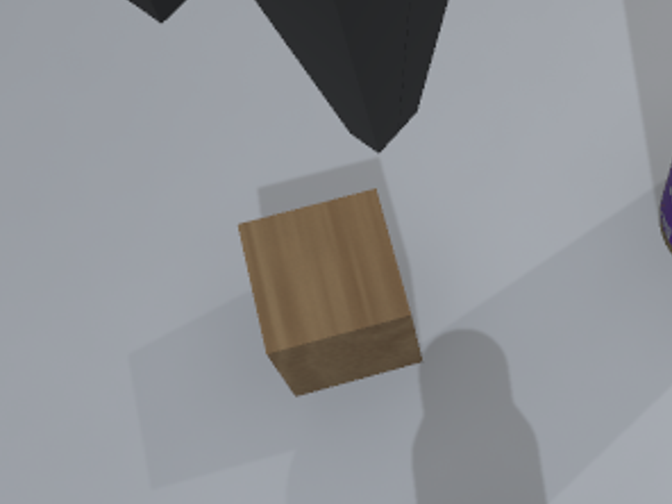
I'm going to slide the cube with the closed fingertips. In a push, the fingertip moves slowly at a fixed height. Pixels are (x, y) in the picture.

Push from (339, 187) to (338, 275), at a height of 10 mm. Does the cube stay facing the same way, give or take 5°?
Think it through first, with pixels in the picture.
In the picture, it goes mostly down.
The center of mass is at (334, 296). Projected to the push's height, it's at (340, 309).
The push's line passes through the center of mass.
Pushing down, through the center of mass, slides it with almost no turn.
Answer: Yes
